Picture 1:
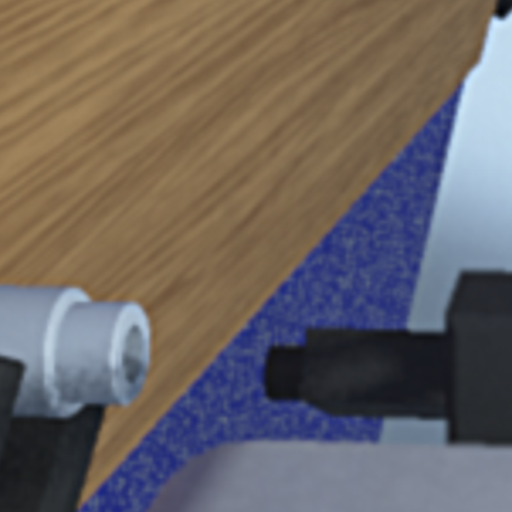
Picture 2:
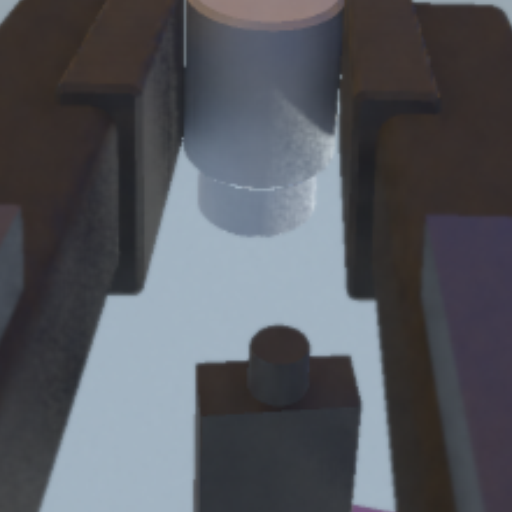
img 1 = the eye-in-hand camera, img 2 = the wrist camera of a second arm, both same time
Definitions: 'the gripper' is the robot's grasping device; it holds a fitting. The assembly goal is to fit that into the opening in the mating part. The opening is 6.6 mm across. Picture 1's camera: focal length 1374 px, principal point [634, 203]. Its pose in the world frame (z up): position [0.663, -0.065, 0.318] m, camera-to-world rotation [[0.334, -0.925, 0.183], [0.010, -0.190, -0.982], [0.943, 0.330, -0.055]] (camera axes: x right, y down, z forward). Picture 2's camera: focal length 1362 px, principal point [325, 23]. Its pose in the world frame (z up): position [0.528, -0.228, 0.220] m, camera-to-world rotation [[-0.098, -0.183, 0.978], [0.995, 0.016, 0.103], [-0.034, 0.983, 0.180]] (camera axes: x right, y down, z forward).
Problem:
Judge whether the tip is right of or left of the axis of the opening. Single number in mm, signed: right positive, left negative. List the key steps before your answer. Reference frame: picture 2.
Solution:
Tip at [280, 344], opening at [256, 204]
Gap along the axis ≈ 16.4 mm
Pushed straight in, it lands at [287, 215]
Its miss has a component of 32.2 px right
Scale that way ≈ 10.21 px/mm
Offset = 32.2 / 10.21 = 3.2 mm
Answer: 3.2
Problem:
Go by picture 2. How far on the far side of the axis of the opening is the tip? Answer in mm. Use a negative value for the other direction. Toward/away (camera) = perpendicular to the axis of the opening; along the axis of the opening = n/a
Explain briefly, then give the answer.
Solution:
Picture 2: tip at [280, 344], opening at [256, 204]
Picture 1: tip at [270, 372], opening at [133, 353]
Let g be the gap along the axis, d the offset away from picture 2's camera, and s the offset to the right in picture 2
s ≈ 3.2 mm
In picture 2 it looks 14.2 mm out along the axis: 0.81 g - 0.59 d + 0.01 s = 14.2
In picture 1 it looks 1.6 mm across the axis (down is positive): -1.0 d + 0.01 s = 1.6
Solving: g = 16.3 mm, d = -1.6 mm
Answer: -1.6
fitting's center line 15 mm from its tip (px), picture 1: [406, 376]
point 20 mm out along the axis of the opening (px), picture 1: [310, 359]
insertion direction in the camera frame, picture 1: [-1.00, -0.03, 0.00]
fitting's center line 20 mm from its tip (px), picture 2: [272, 484]
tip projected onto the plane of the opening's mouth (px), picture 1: [122, 367]
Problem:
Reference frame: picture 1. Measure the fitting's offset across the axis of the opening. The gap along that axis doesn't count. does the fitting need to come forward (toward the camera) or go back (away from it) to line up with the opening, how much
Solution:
back, 3.1 mm
